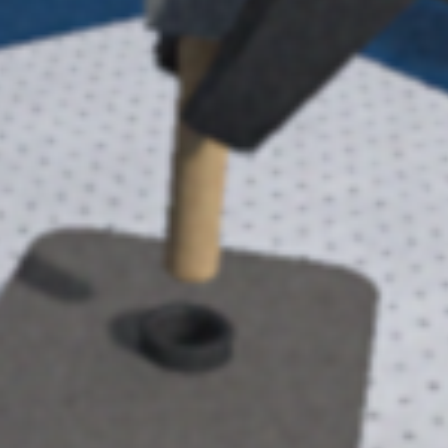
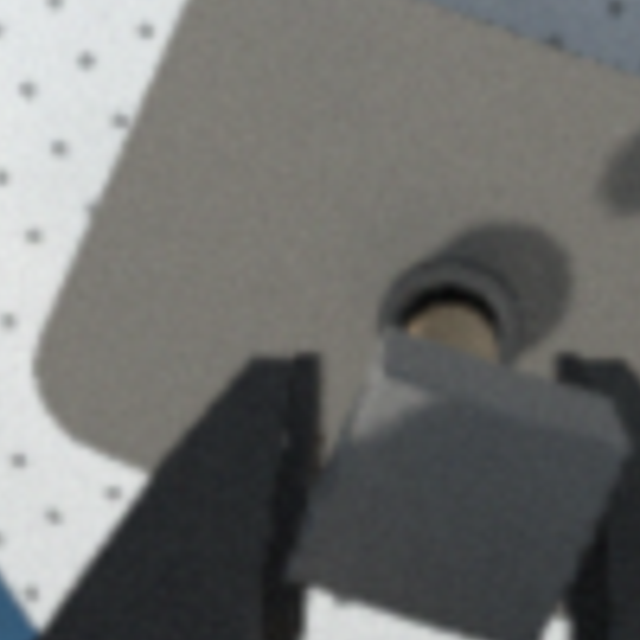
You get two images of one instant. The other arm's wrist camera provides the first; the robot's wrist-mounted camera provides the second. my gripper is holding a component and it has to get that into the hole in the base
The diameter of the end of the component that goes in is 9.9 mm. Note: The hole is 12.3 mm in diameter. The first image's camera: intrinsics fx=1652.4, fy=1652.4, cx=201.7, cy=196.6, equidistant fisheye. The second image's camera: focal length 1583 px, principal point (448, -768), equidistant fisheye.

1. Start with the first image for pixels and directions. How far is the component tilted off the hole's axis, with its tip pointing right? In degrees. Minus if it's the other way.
+0.2

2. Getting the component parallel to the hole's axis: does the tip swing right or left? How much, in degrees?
left, 0.2°

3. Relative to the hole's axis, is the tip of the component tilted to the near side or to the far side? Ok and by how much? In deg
near side, 0.1°

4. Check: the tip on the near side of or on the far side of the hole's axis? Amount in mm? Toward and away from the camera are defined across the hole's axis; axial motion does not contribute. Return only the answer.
near side, 0.3 mm
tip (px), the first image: (189, 273)
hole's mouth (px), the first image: (187, 325)
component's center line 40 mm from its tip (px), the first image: (207, 64)
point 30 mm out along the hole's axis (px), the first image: (201, 176)
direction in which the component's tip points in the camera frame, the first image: [-0.08, 0.90, 0.43]
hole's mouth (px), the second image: (450, 331)
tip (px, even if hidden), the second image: (449, 345)
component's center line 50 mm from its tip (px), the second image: (455, 466)
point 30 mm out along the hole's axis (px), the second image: (452, 389)
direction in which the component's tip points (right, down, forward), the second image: [-0.01, 0.47, 0.89]
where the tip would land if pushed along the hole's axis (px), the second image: (449, 326)
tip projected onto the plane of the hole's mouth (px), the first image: (184, 325)
